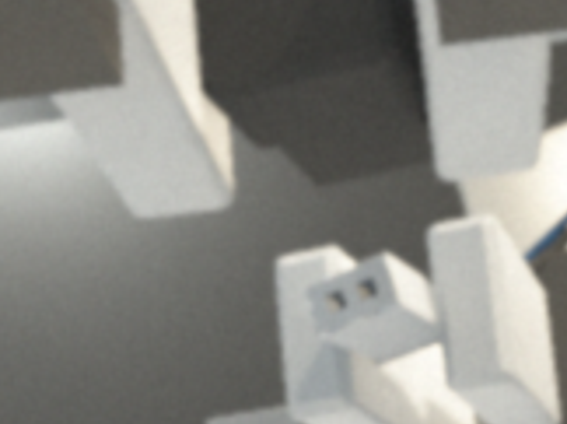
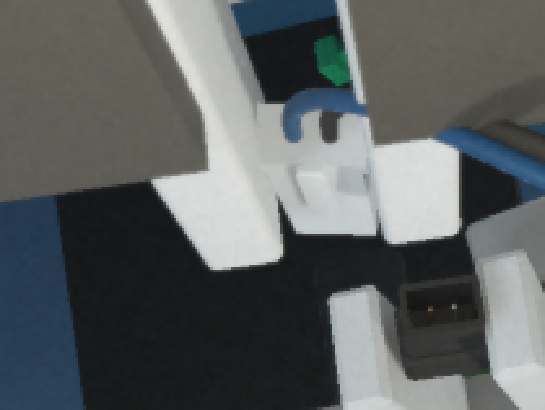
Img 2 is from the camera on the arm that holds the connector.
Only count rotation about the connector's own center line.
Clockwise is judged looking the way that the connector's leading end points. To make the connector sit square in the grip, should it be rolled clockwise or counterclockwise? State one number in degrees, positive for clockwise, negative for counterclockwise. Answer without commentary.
-10
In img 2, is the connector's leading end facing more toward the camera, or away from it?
Away
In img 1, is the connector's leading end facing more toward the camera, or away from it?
Toward
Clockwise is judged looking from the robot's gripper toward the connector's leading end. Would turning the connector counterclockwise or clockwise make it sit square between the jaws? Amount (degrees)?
10° counterclockwise
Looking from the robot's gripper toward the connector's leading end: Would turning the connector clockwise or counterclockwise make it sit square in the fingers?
Counterclockwise
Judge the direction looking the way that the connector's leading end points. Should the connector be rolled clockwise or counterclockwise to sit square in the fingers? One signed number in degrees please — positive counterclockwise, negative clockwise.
10
